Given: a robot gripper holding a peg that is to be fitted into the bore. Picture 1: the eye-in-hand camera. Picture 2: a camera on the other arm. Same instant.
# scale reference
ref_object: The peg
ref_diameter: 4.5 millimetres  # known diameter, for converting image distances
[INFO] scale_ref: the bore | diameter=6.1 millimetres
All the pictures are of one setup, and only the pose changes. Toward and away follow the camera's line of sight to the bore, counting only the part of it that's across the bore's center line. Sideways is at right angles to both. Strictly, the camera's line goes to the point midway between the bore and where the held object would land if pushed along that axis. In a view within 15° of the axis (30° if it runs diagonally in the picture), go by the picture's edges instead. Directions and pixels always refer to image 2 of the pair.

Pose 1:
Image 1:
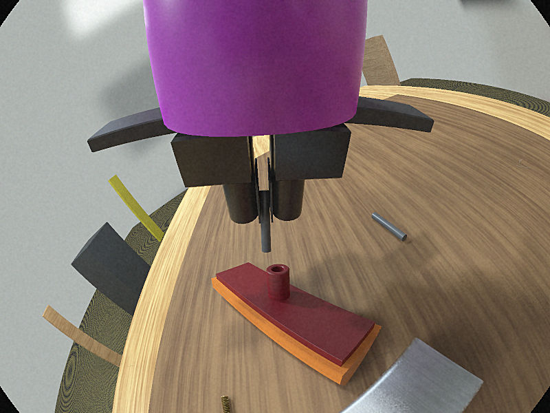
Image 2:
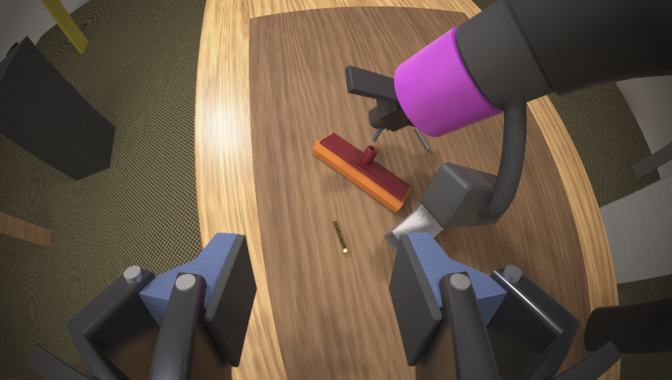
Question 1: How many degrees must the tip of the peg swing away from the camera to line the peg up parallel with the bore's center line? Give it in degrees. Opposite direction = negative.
2
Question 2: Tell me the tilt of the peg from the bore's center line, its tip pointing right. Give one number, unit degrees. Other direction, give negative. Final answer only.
-1
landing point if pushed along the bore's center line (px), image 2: x=368, y=148
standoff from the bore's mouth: 10 mm

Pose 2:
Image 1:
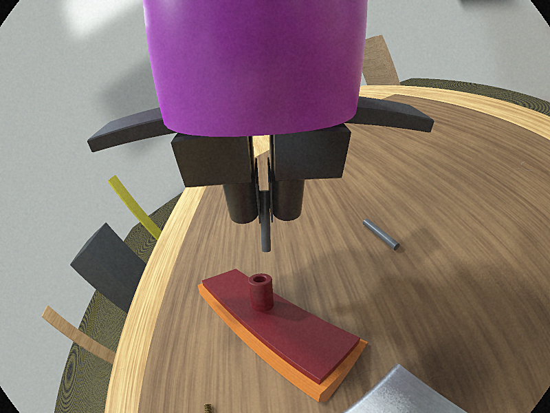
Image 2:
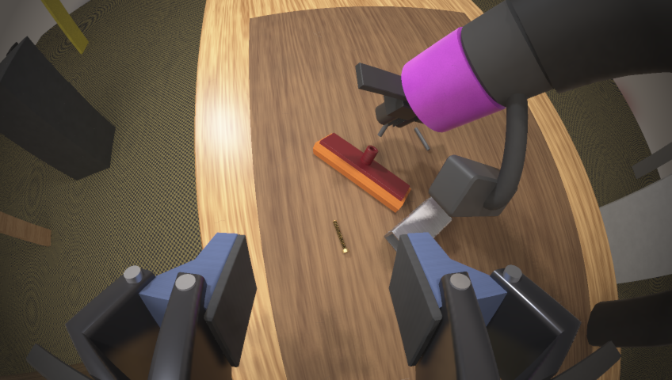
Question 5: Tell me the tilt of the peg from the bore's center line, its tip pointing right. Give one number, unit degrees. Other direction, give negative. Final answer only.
-2
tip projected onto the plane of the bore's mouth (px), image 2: x=373, y=145
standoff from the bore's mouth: 12 mm

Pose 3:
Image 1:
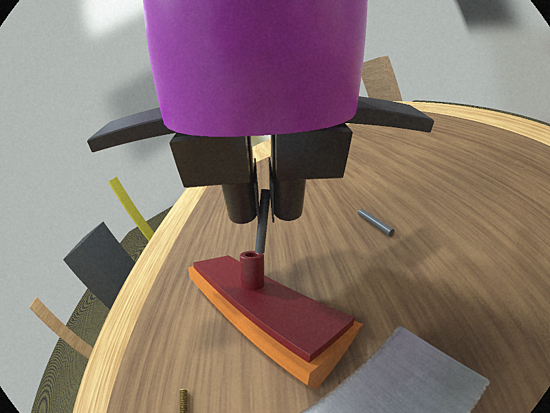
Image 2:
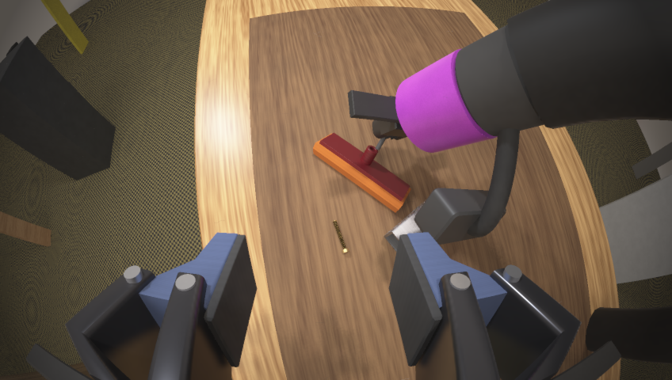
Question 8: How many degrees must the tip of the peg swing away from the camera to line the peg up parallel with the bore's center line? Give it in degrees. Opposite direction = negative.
9
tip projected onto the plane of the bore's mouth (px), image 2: x=376, y=150
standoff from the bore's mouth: 2 mm

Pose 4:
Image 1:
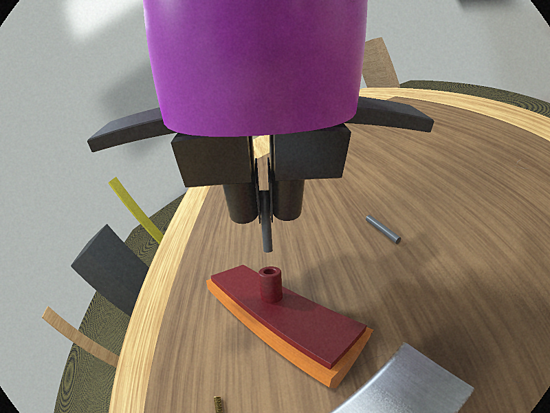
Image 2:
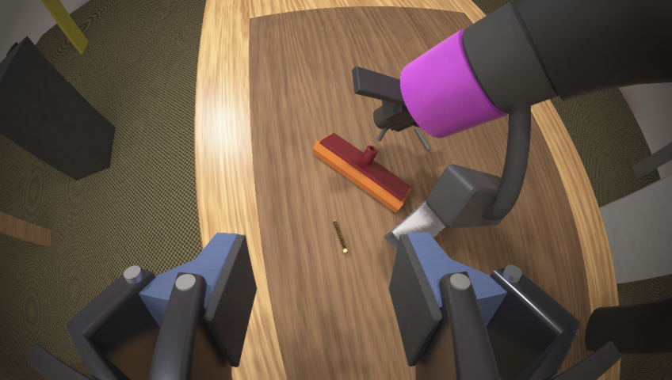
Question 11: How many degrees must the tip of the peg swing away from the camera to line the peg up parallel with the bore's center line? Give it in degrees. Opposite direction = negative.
0
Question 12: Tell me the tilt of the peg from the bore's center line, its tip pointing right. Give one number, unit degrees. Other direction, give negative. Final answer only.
0
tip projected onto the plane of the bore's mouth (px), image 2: x=373, y=149
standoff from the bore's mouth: 11 mm

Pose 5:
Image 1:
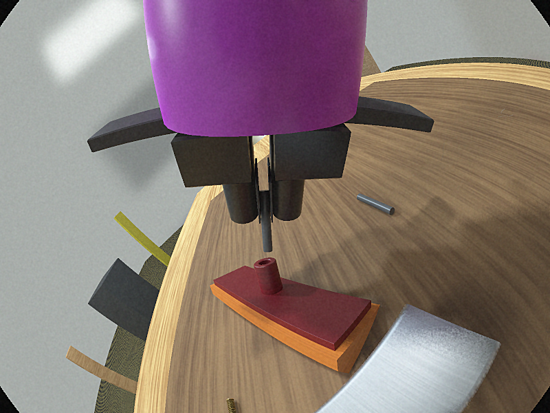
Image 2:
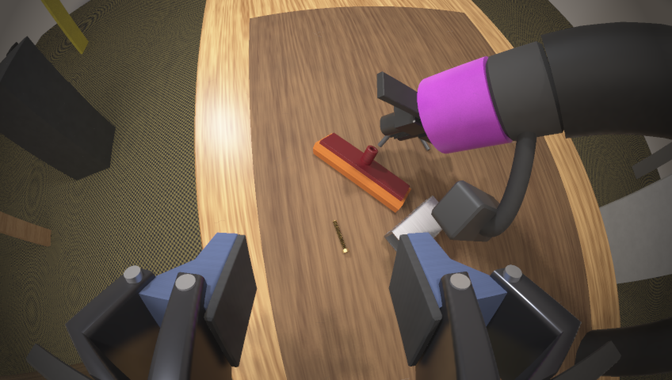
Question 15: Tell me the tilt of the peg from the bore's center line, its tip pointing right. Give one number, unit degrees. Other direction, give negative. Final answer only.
-10
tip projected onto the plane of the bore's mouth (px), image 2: x=376, y=150
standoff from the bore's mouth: 6 mm

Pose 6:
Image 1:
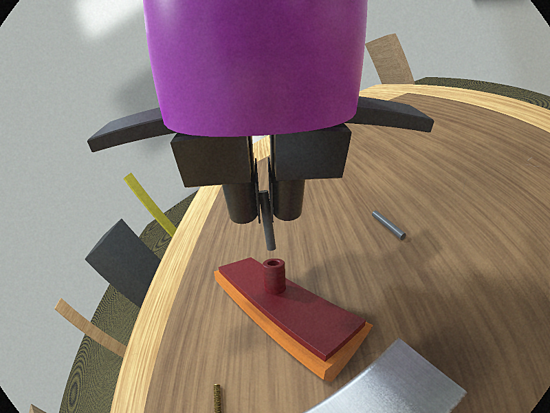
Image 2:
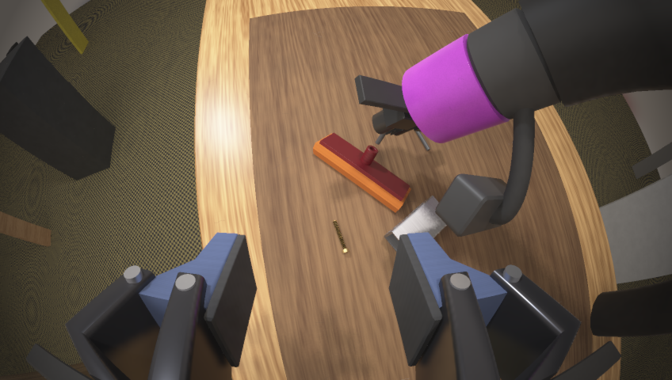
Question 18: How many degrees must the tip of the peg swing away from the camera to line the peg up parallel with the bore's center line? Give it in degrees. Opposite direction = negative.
-8
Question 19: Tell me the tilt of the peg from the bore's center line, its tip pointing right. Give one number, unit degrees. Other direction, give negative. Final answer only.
-2
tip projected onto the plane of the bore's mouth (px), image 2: x=373, y=150
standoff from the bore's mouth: 9 mm
